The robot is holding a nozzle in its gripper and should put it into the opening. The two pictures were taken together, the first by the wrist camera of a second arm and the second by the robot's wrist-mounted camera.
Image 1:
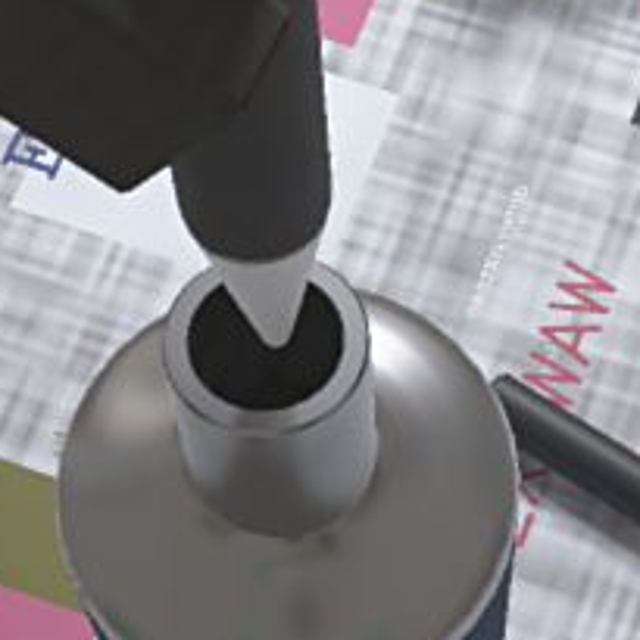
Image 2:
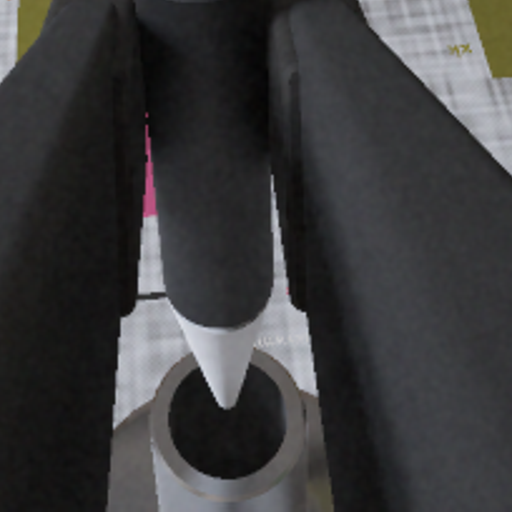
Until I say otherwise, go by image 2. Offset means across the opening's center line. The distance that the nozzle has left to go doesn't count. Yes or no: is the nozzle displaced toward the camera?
No

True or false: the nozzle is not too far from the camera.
False
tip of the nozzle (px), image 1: (275, 334)
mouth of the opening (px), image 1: (265, 339)
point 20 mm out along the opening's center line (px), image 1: (248, 222)
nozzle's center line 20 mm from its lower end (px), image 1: (258, 214)
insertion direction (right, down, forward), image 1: [0.02, 0.37, 0.93]
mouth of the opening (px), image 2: (227, 416)
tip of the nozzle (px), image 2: (226, 398)
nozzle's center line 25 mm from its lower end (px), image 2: (218, 265)
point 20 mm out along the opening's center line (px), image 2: (220, 313)
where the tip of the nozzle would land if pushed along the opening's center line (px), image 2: (227, 407)
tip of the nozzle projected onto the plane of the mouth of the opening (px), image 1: (277, 344)

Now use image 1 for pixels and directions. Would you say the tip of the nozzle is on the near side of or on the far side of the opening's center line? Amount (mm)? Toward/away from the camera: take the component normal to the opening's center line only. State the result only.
near side, 0.6 mm

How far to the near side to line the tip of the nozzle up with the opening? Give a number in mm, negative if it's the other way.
-0.6
